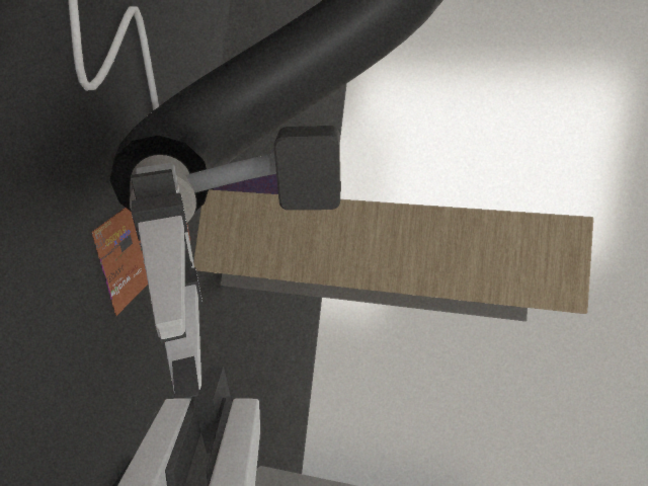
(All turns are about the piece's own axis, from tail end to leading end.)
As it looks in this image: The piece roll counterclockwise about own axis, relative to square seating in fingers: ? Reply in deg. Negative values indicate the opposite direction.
+7
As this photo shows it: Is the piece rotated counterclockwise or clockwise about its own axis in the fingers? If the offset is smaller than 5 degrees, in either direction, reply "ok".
Counterclockwise
